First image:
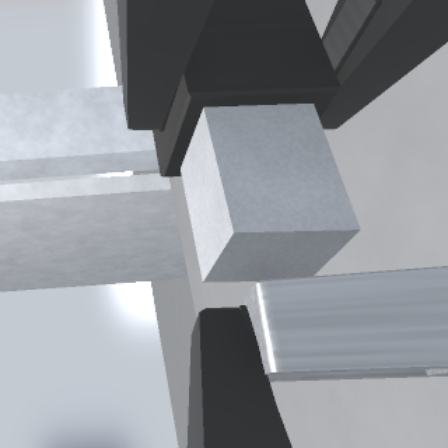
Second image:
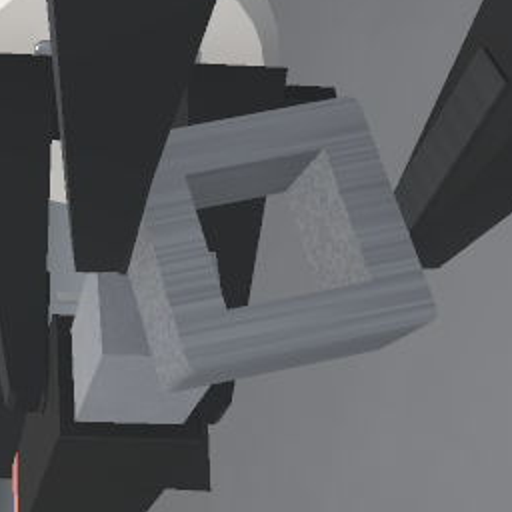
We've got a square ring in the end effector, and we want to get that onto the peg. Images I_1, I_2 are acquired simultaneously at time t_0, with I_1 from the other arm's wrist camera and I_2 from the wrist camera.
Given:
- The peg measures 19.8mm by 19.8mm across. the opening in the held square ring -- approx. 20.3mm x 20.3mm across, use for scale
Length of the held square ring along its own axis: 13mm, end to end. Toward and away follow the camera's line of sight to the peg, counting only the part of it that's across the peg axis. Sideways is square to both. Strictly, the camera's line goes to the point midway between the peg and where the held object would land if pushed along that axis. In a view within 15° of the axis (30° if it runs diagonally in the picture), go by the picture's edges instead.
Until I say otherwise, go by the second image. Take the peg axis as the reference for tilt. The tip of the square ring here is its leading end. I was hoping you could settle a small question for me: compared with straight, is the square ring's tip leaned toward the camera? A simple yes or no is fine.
No
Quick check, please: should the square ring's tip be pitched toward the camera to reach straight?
Yes
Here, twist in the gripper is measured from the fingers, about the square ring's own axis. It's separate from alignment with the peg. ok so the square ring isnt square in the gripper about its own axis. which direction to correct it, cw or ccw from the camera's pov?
cw
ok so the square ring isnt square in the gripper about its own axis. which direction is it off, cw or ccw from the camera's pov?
ccw
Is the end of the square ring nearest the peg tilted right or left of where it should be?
left
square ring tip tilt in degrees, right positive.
-6.0
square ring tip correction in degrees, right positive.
6.0
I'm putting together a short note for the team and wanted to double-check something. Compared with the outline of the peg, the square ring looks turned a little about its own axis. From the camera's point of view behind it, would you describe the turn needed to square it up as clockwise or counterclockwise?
Clockwise
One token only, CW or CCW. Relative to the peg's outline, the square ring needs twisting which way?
CW
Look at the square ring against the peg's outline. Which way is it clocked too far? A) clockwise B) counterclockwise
B
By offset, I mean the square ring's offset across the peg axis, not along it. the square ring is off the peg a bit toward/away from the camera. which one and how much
away, 7.1 mm
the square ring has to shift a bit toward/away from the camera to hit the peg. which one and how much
toward, 7.1 mm
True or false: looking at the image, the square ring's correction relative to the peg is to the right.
False
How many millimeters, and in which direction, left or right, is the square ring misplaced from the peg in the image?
8.1 mm, right
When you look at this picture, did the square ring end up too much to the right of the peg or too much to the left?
right
